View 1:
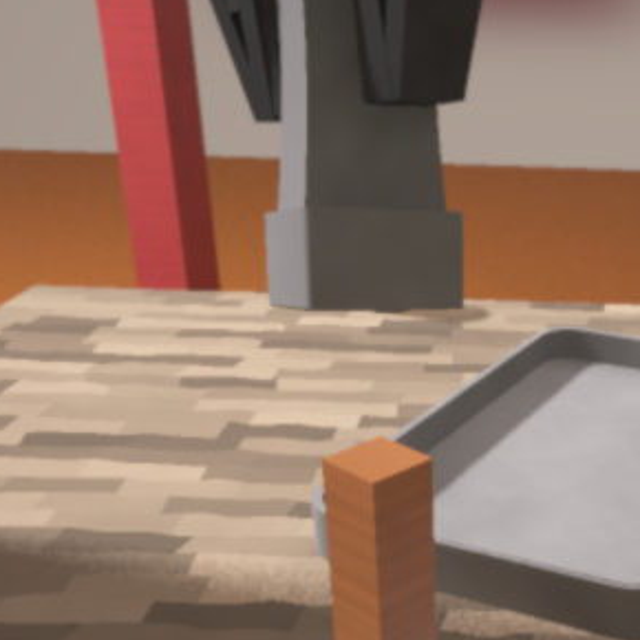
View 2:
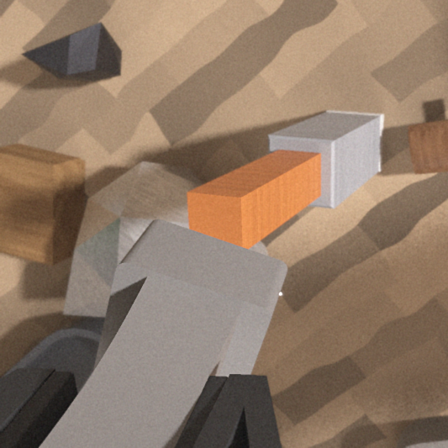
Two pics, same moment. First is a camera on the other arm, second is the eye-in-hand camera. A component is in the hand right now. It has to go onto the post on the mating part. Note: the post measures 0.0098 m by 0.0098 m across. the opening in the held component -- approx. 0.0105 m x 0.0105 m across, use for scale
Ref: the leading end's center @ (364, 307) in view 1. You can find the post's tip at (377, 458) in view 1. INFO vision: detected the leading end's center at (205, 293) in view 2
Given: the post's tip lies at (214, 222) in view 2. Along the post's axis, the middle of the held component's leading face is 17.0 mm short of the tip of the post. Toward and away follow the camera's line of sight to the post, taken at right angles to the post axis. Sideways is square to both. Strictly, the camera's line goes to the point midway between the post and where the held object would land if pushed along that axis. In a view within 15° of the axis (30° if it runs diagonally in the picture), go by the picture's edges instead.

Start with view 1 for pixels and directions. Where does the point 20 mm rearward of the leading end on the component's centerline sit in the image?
(360, 144)

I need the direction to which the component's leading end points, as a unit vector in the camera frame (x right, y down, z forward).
[0.00, 0.99, 0.17]

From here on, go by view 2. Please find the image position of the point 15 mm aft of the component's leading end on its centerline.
(171, 360)

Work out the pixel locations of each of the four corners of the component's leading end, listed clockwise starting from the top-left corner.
(152, 215), (290, 262), (253, 363), (126, 323)

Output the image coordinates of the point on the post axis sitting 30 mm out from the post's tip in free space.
(102, 289)

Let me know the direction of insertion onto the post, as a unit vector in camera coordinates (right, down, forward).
[0.21, -0.28, 0.93]

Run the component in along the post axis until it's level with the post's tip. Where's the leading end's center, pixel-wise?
(255, 255)

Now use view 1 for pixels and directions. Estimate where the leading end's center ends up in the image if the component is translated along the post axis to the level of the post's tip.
(370, 430)

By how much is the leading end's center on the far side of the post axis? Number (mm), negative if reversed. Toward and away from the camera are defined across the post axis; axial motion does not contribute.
+9

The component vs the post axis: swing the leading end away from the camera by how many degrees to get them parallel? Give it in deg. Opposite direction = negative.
+15.4

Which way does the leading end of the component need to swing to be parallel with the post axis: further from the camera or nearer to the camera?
further

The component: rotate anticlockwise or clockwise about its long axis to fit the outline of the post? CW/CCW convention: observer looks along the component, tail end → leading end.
anticlockwise

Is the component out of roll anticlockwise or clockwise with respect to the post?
clockwise

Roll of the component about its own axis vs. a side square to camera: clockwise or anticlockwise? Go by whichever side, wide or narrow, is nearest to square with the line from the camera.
anticlockwise

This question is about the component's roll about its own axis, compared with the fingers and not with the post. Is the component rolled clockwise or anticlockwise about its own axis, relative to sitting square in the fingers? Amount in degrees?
20.3° clockwise

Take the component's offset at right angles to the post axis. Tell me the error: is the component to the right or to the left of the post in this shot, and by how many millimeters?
To the left, 1 millimeter

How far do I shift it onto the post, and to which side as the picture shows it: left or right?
1 mm to the right

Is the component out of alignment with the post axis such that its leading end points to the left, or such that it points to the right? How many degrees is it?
1.4° left

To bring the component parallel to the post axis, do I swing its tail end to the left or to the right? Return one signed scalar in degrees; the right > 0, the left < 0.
-1.4
